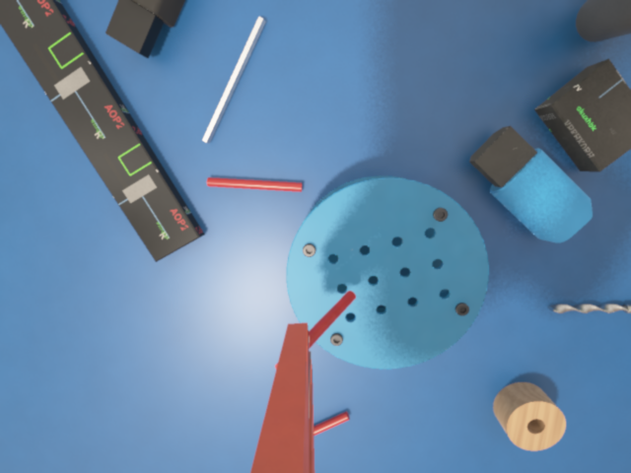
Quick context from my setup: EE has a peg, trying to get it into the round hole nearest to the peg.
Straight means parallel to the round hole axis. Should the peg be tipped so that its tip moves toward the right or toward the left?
Its tip should move toward the left.

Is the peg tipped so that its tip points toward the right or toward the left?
Its tip points toward the right.

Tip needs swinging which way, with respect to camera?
Away from the camera.

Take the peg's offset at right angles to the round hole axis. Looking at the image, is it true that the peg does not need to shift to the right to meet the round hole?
Yes
